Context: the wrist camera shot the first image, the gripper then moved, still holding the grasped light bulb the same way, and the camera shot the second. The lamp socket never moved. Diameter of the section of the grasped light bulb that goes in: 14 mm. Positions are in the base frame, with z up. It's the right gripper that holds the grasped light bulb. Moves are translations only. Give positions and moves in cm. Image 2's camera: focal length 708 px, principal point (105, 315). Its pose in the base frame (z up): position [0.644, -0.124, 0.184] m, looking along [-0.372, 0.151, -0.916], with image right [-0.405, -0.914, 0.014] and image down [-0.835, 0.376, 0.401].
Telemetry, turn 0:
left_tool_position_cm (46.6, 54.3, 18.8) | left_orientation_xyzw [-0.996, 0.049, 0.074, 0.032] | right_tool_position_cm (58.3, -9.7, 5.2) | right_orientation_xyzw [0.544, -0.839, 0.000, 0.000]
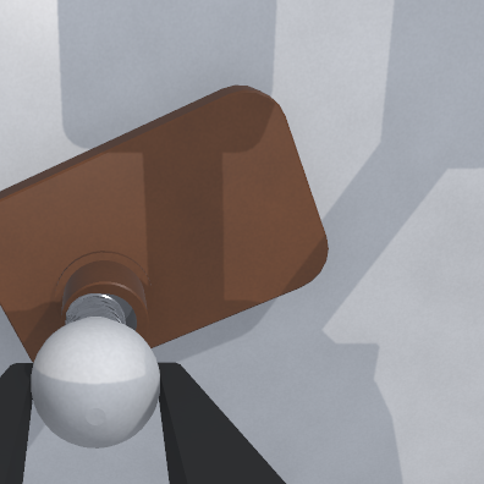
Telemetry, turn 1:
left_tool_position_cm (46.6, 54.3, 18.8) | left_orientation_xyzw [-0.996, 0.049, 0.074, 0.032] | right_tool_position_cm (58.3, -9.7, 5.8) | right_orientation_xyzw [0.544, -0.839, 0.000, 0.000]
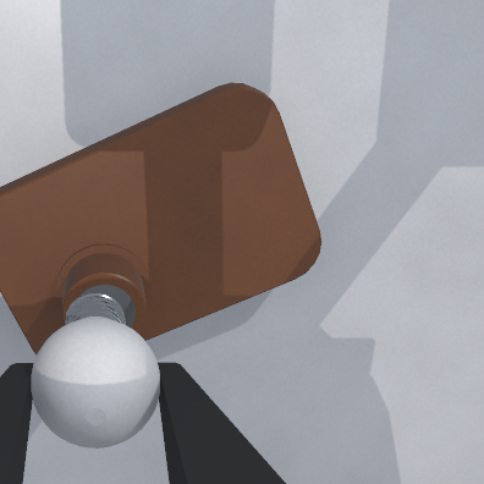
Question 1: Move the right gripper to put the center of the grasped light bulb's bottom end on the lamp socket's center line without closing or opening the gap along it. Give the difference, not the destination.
(-0.2, -0.1, 0.0)
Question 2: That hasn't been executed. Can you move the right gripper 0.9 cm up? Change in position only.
(0.0, 0.0, 0.9)
